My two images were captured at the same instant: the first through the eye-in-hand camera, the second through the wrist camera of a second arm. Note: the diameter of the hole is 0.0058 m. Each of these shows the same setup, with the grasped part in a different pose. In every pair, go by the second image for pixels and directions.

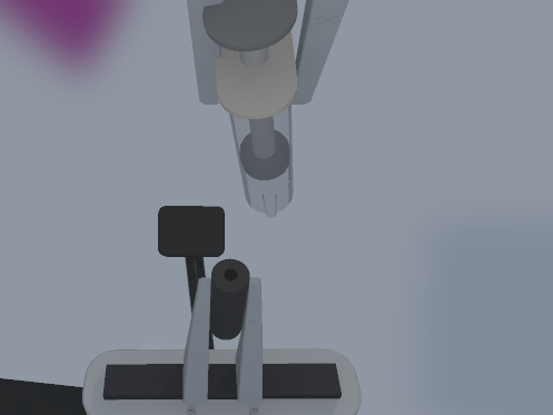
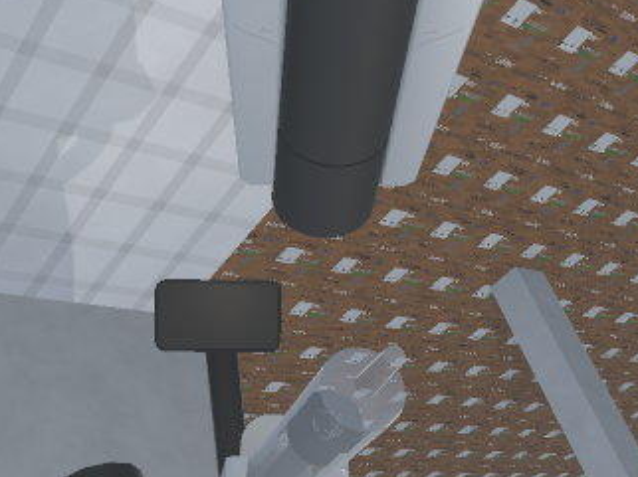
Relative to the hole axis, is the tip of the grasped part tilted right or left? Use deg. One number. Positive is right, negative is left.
12.3
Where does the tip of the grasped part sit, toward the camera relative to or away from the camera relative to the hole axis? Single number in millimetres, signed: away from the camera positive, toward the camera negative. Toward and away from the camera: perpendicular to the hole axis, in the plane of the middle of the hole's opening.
-8
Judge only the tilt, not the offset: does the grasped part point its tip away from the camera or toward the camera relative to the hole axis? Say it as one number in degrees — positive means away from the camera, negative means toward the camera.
-8.4
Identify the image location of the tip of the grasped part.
(394, 355)
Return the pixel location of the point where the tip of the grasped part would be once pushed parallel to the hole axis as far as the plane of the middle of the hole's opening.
(424, 259)
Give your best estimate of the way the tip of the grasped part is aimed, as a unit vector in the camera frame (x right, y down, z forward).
[0.18, -0.33, -0.93]

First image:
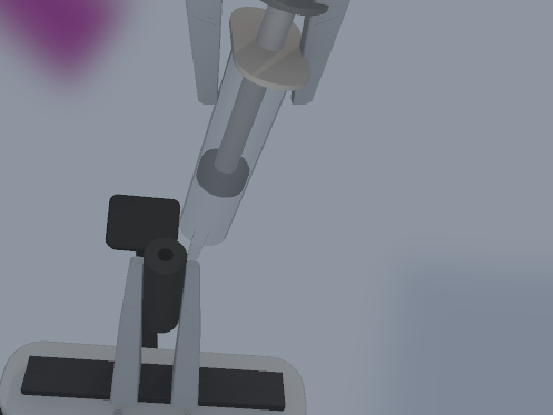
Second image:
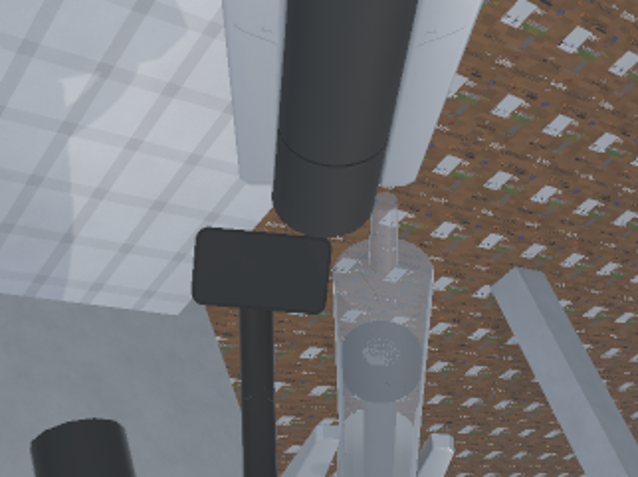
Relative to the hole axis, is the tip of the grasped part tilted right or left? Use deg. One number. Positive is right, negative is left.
-8.1
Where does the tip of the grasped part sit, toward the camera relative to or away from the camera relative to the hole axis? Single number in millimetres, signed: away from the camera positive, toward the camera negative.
2
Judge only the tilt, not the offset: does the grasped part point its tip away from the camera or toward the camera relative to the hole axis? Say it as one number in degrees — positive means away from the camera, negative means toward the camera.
1.7
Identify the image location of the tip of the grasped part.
(384, 201)
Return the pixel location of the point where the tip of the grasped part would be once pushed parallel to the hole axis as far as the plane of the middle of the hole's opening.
(385, 199)
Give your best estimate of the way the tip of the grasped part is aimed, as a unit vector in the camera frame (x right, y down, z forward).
[-0.13, -0.55, -0.82]

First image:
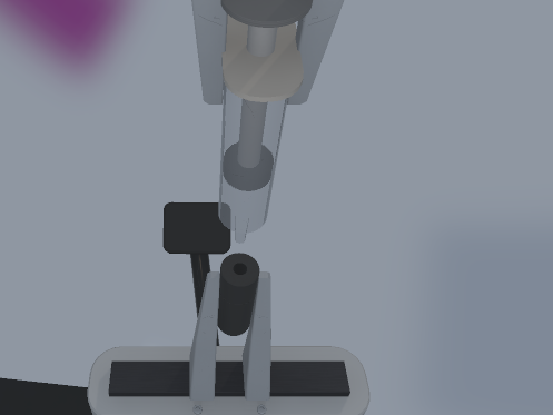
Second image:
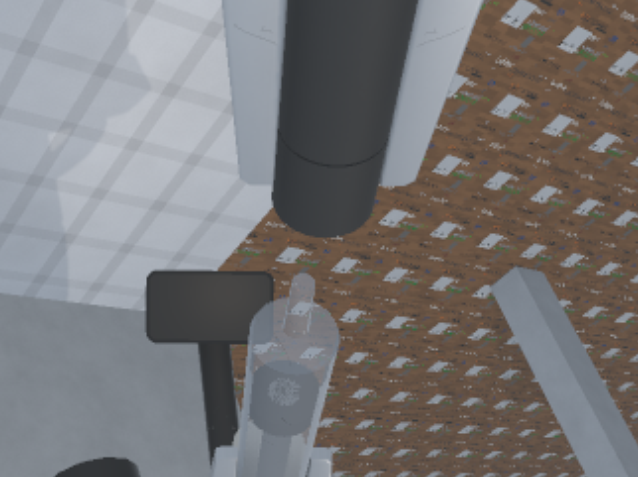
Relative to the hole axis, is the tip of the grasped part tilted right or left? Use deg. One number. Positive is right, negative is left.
1.2
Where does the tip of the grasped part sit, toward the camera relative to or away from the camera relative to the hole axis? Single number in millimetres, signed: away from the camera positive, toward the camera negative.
-1
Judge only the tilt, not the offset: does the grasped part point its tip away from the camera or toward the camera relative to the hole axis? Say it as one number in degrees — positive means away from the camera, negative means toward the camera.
-2.4
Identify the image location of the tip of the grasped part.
(303, 282)
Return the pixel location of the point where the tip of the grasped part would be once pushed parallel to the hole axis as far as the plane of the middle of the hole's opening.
(314, 205)
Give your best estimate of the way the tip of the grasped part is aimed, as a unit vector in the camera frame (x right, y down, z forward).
[0.02, -0.47, -0.88]
